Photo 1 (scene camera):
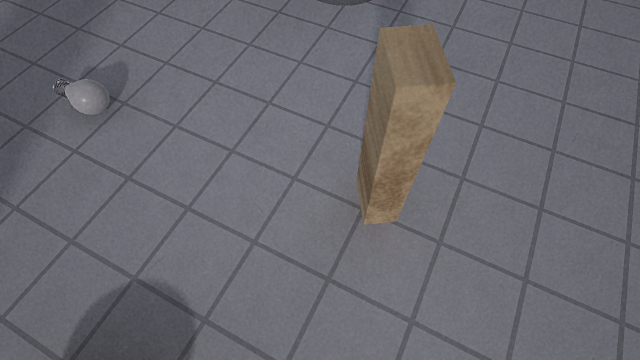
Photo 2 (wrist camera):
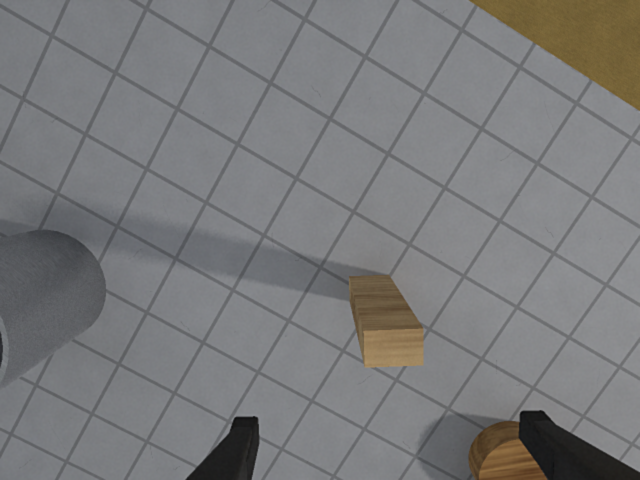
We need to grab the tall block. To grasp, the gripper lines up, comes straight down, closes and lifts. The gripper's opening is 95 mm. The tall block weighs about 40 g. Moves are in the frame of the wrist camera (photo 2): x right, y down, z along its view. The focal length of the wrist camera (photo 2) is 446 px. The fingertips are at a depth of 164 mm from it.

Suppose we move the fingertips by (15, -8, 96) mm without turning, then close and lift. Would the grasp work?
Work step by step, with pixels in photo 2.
Open fingertips: (307, 346) and (470, 343)
Their height above the table: 78 mm
Way in: clear.
The fingers overlap it by 33 mm from their tips.
Width at the pads: 29 mm
Once gripped, the pads press on it head-on.
Weight: about 40 g
Center of mass: (379, 312), 10 mm horizontally from the middle of where it's gripped
The pads can hold that.
Answer: Yes.
